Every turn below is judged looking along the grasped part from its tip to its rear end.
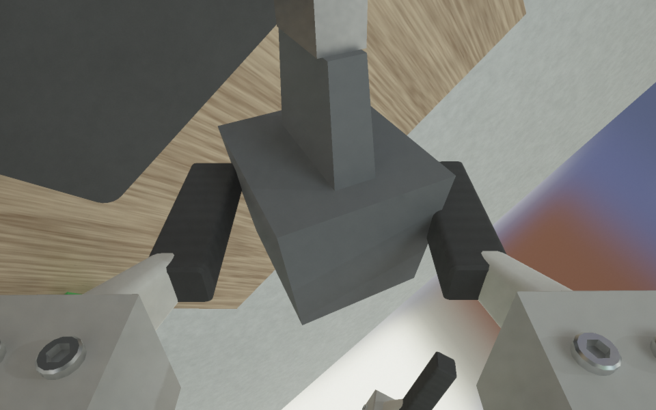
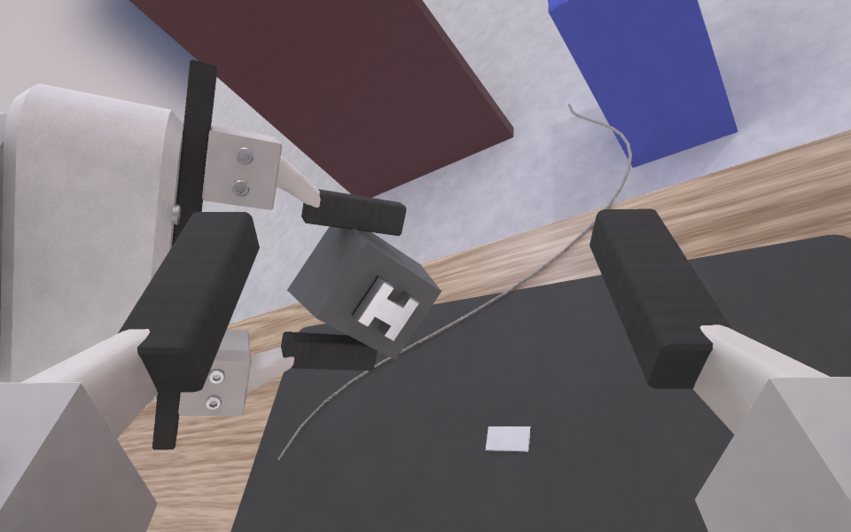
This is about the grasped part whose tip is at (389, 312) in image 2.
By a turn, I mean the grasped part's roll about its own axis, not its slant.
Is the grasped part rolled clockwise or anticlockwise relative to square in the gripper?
clockwise

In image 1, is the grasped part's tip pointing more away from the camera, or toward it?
away

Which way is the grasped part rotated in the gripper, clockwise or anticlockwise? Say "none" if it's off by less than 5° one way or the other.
clockwise
